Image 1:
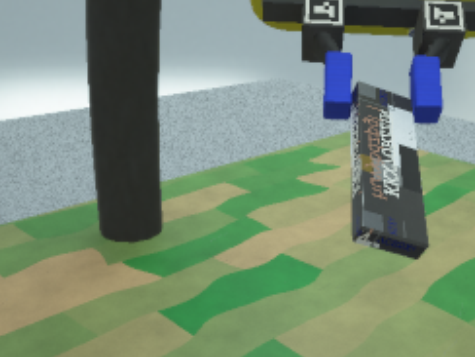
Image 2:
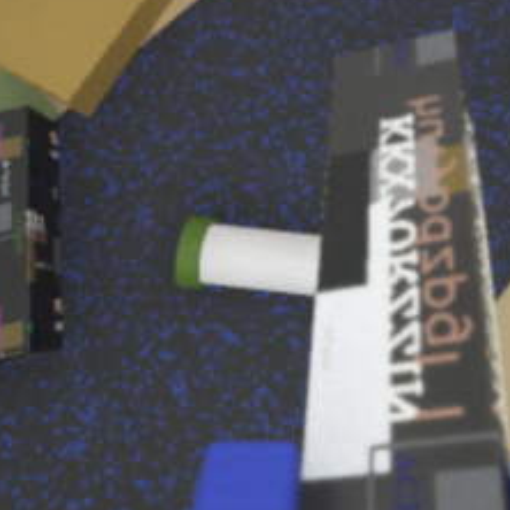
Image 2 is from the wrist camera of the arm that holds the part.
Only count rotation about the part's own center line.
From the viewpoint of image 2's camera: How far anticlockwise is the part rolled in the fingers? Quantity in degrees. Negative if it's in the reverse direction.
+18

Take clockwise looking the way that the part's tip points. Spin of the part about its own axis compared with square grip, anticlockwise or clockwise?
anticlockwise
